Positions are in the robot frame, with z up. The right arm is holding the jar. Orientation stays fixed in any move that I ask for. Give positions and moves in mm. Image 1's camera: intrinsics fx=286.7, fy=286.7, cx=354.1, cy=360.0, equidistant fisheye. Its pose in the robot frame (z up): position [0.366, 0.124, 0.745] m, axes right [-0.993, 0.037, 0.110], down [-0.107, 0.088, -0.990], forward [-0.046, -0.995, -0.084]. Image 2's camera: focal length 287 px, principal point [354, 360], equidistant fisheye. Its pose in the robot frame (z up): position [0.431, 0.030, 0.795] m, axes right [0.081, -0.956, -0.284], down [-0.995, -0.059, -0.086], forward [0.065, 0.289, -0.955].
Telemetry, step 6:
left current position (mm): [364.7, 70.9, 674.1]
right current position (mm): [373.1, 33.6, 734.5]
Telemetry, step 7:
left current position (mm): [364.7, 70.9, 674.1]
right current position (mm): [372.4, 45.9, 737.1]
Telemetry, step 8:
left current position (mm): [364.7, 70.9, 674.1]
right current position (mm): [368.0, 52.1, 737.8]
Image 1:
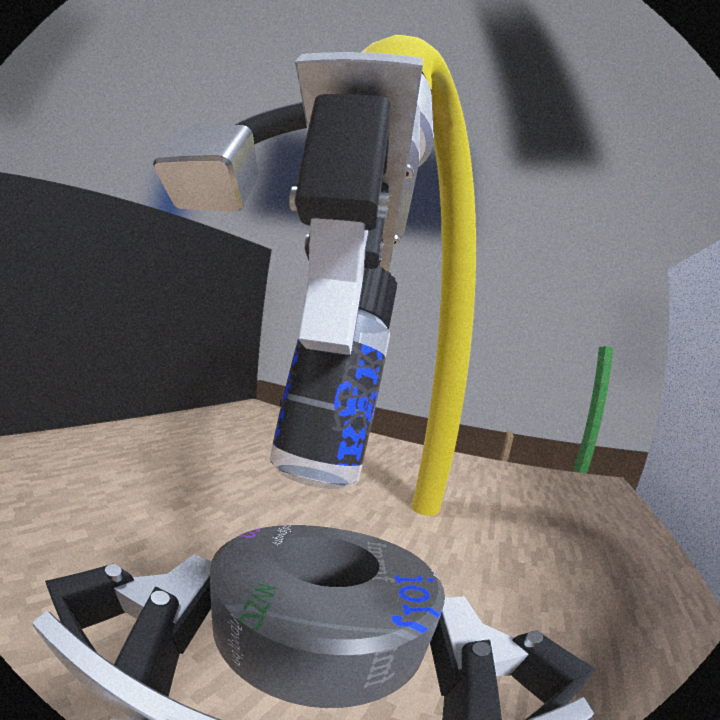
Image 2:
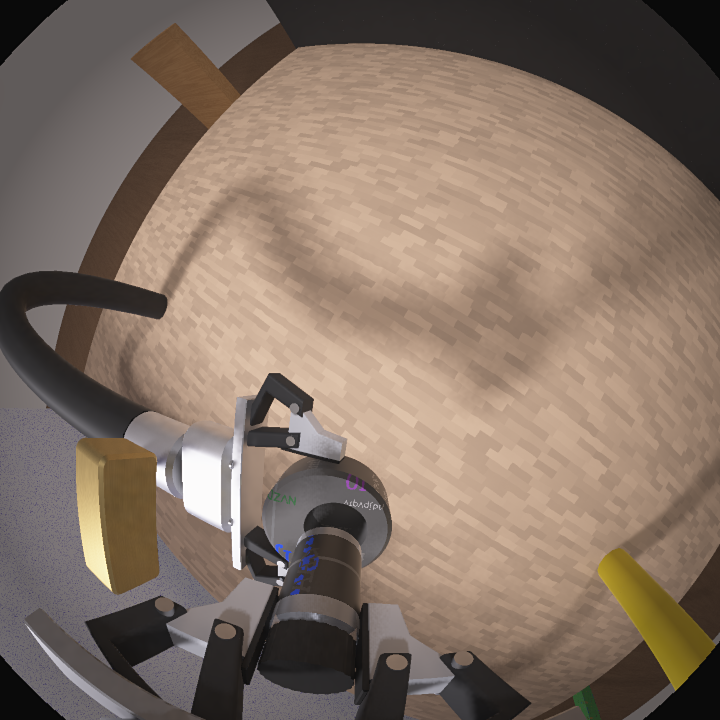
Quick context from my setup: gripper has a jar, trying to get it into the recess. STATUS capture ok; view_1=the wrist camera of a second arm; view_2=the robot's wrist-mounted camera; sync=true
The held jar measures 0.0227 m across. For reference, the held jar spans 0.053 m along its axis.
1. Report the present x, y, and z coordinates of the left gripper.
[364.7, 70.9, 674.1]
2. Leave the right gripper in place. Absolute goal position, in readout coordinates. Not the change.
[368.0, 52.1, 737.8]
